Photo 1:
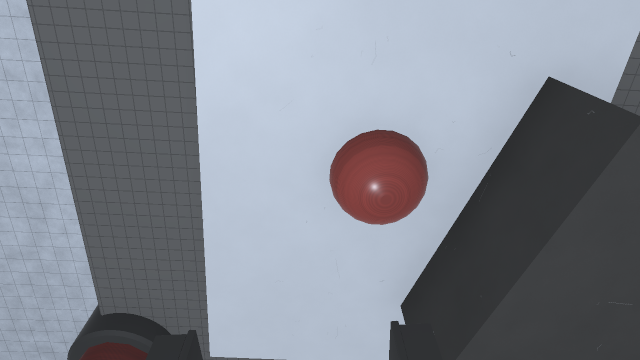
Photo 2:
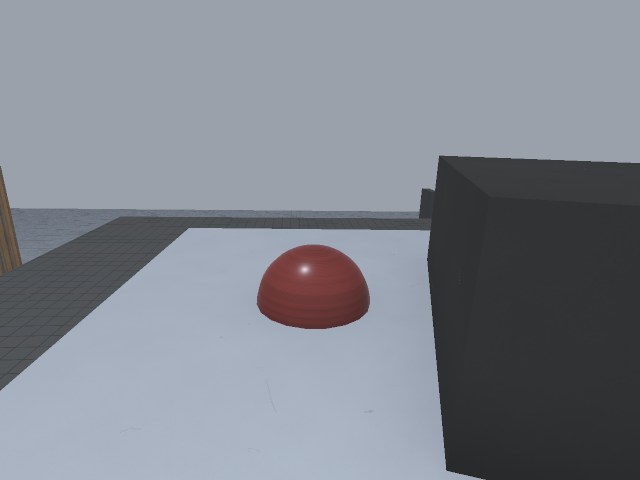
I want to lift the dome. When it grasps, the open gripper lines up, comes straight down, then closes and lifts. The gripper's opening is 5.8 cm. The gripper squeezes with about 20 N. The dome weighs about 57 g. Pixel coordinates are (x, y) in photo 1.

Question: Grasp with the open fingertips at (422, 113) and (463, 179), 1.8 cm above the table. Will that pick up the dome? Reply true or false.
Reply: false

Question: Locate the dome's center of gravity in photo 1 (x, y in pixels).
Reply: (380, 184)
